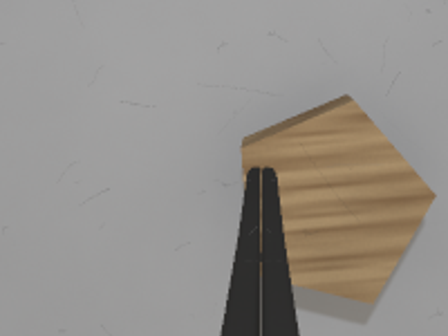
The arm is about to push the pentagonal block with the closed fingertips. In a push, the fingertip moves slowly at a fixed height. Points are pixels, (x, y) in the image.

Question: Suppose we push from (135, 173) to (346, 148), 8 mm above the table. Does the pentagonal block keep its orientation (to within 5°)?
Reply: No.
